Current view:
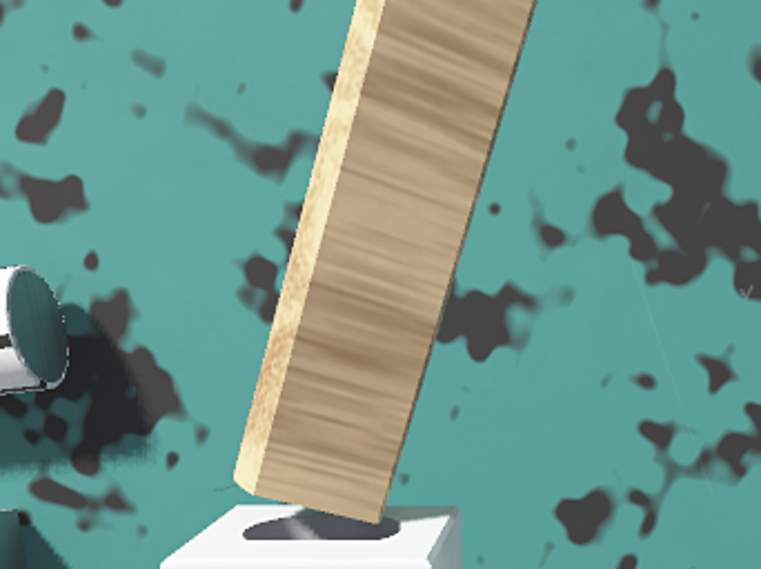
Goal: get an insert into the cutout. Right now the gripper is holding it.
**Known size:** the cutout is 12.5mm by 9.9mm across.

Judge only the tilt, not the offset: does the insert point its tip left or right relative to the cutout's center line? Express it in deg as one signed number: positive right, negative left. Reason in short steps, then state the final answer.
Tip at [309, 496]
30 mm back along its center line: [415, 118]
If it were straight, that would be at [276, 92]
The difference has a component of 136.1 px right
At about 13.82 px/mm, that's 136.1 / 13.82 = 9.8 mm
Its tail end leans asin(9.8 / 30) = 19° that way, so its tip points left
Answer: -19
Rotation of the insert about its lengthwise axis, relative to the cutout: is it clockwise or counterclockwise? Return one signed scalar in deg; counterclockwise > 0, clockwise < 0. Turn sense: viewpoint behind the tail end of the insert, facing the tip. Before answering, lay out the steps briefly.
Across its tip, its midline runs from [234, 478] to [380, 513]
Matched to the cutout, that would run from [236, 471] to [380, 521]
So it's rolled about 22° counterclockwise
Answer: 22
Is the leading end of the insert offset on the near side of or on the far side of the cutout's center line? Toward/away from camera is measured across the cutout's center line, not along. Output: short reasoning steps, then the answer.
Tip at [309, 496], cutout at [323, 529]
Gap along the axis ≈ 2.2 mm
Pushed straight in, it lands at [311, 522]
Its miss has a component of 7.3 px to the far side
Scale that way ≈ 2.69 px/mm
Offset = 7.3 / 2.69 = 2.7 mm
Answer: far side
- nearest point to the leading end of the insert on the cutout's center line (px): [321, 502]
